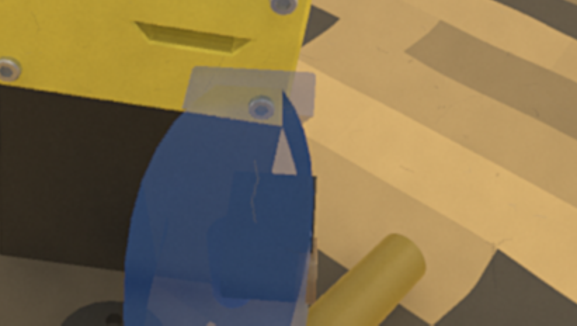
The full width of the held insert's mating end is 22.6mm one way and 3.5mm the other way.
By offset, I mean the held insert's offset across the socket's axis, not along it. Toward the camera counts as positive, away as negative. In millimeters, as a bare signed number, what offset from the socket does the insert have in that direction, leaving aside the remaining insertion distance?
3
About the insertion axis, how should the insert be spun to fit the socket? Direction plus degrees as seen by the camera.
CW 10°
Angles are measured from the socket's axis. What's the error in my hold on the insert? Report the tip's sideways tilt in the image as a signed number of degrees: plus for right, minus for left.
2°
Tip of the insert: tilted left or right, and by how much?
Right by 2°
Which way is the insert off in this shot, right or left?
It's off to the right.
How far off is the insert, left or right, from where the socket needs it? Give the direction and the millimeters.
13 mm right
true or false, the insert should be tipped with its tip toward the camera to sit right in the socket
false
